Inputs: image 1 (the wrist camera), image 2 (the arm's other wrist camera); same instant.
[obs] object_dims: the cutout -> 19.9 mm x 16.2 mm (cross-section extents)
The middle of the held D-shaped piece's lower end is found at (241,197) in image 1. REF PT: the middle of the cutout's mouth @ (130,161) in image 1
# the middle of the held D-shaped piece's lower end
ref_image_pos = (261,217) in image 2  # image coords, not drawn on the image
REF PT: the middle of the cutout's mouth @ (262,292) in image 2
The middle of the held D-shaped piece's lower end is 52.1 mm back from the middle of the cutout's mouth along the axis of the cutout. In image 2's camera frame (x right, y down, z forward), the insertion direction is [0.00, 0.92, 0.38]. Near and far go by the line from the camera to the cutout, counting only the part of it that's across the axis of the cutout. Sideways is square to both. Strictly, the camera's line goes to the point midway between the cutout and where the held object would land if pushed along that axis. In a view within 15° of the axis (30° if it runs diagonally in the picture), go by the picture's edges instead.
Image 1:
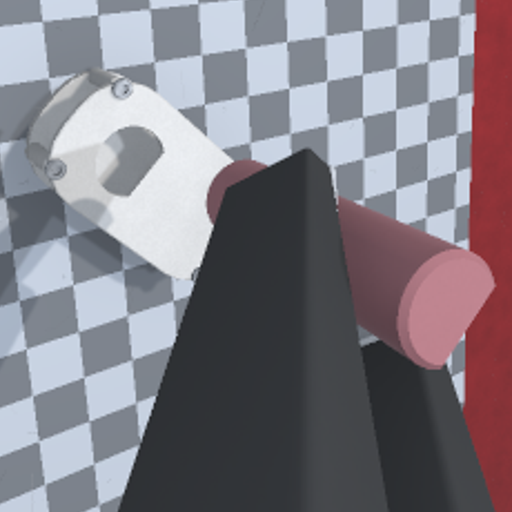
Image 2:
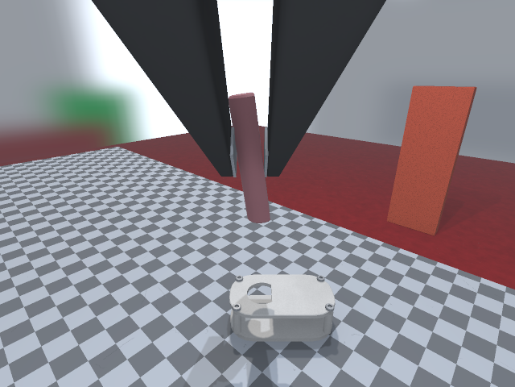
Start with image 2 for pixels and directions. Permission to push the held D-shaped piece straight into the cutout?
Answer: Not yet. Swing the held D-shaped piece's rear end 8 deg to the right, pivoting on its leading end. Shift the held D-shaped piece 7 mm nearer to the camera. Then slide it straight in.
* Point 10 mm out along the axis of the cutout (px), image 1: (145,171)
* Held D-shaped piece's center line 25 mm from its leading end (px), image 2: (256,178)
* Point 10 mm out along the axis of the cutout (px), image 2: (262,280)
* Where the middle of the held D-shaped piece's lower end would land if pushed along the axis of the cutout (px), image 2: (261,286)
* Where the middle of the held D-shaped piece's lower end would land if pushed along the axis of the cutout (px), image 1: (145,141)

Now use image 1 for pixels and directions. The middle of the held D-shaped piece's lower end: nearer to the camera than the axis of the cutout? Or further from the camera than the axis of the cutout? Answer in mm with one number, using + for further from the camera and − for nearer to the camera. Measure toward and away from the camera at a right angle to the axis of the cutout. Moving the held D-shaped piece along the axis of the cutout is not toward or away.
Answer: 0

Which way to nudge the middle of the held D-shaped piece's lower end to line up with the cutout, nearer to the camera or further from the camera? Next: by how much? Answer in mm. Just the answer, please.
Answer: 0 mm

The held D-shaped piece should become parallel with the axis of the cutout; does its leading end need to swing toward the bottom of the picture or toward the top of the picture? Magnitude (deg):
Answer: 1 deg up
